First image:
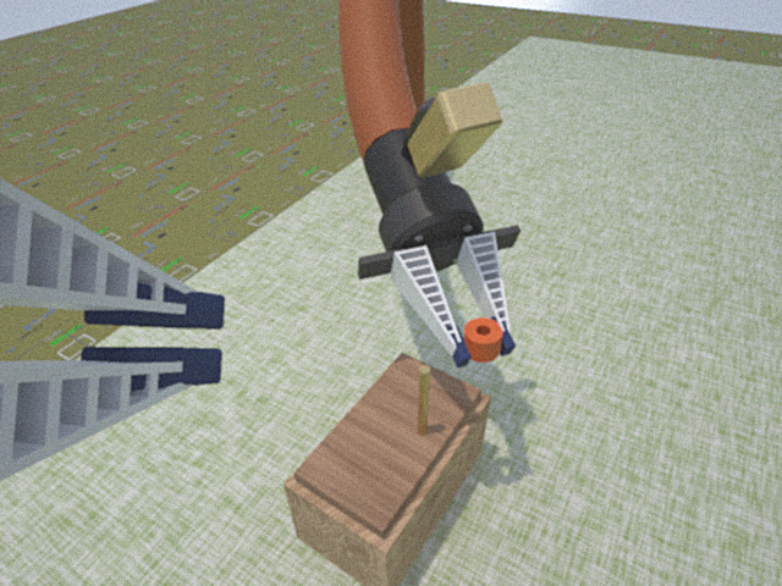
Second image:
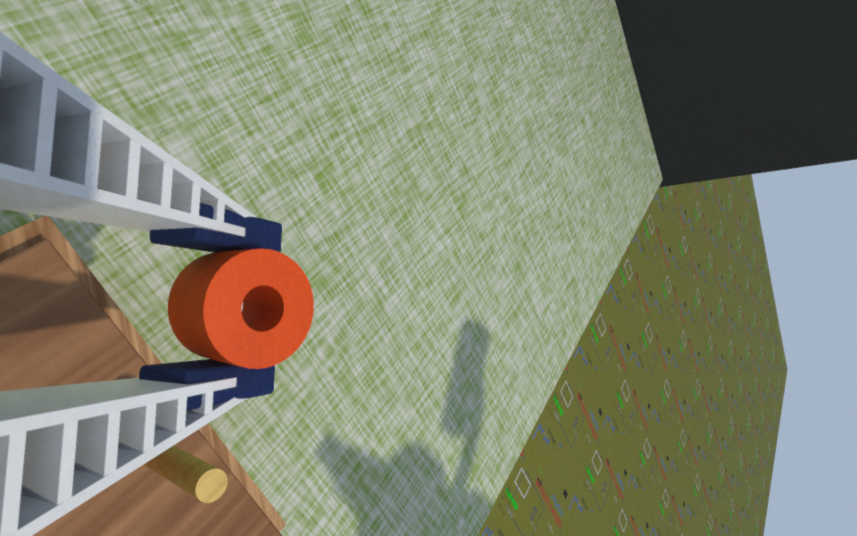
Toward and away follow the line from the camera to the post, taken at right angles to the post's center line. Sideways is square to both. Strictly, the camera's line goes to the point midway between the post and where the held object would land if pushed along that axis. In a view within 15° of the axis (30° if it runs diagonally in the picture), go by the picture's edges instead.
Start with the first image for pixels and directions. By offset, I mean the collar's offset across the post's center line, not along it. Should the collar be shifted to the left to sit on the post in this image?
Yes
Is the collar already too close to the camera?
No
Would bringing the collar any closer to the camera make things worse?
No
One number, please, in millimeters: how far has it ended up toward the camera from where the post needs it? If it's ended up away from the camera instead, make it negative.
-18 mm
